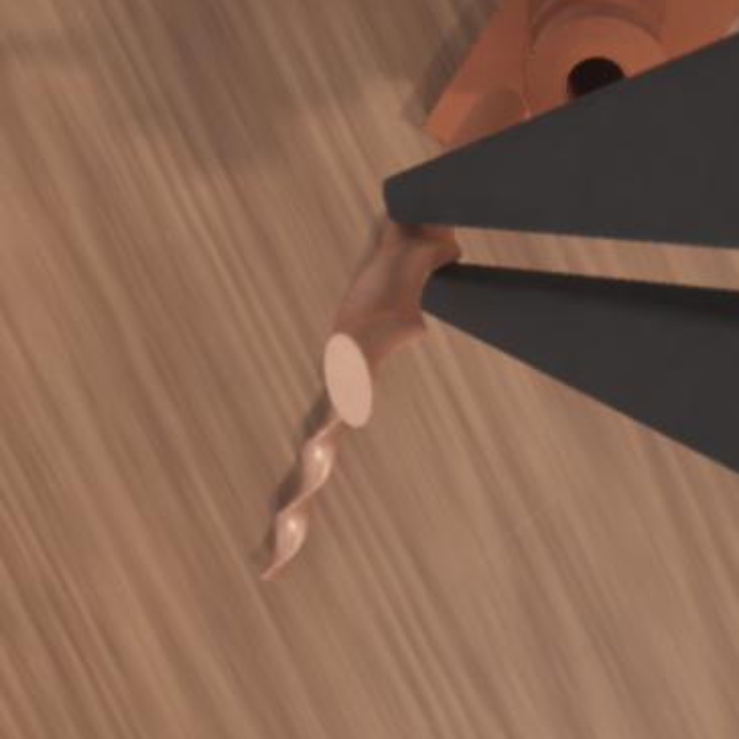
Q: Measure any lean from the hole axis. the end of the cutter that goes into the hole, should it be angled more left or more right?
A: left

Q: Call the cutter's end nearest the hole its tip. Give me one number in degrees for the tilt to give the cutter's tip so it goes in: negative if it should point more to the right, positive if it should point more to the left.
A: +3°

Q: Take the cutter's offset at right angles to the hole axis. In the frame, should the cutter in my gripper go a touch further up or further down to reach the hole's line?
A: up

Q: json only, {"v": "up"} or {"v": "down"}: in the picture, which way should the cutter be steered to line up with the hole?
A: {"v": "up"}

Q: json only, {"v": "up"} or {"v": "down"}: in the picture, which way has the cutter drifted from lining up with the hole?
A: {"v": "down"}

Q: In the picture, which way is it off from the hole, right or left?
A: left

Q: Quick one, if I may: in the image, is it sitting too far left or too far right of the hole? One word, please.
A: left

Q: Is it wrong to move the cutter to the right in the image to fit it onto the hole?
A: No

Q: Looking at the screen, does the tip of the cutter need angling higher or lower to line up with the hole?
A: Lower

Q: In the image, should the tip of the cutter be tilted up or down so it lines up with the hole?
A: down

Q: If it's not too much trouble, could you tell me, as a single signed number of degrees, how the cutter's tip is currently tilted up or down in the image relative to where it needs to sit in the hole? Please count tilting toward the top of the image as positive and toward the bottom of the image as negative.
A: +2°
